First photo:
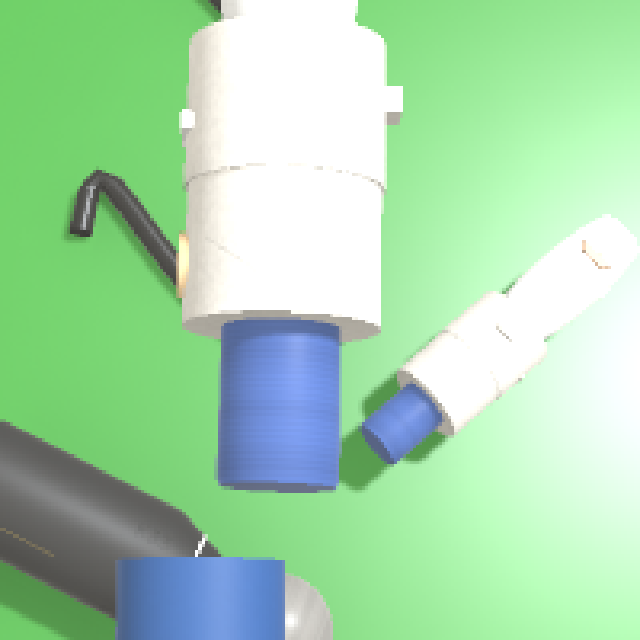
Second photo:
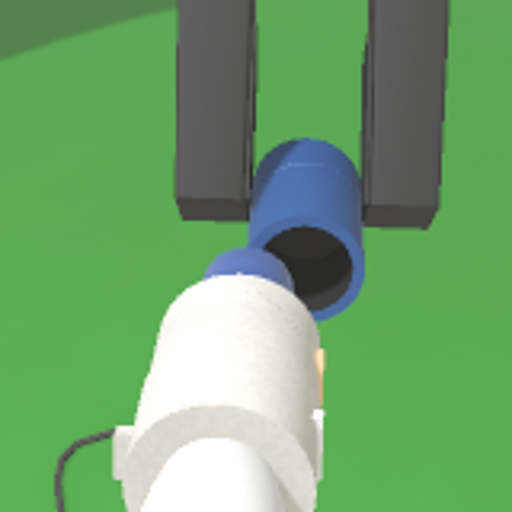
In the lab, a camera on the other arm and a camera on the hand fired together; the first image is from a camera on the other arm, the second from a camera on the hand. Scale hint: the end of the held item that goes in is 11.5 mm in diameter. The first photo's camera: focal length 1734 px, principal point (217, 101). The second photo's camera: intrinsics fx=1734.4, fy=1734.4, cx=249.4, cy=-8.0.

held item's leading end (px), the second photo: (247, 287)
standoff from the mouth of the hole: 6.6 mm

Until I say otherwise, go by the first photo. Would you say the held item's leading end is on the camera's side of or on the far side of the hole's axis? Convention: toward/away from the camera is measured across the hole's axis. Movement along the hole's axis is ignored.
camera's side

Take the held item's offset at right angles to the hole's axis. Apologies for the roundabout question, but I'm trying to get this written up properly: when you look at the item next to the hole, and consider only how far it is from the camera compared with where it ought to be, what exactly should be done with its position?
Move it farther from the camera
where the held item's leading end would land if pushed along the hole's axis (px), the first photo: (278, 560)
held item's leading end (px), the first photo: (277, 487)

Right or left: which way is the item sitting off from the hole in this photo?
right

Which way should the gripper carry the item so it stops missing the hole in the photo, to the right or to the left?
It should carry it to the left.
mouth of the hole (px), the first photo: (200, 560)
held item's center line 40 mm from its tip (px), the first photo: (287, 78)
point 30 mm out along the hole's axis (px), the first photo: (203, 242)
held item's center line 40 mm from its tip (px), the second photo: (221, 471)
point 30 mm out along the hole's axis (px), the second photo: (303, 394)
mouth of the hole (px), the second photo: (305, 269)
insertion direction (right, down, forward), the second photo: [0.04, -0.31, 0.95]

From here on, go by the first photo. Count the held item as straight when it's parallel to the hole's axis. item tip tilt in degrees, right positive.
-2
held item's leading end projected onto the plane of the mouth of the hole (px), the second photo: (249, 262)

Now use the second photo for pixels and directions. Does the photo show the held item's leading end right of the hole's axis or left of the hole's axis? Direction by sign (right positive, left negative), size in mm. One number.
-7.1

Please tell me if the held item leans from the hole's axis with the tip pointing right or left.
right

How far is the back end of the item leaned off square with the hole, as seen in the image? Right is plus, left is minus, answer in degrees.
-2°
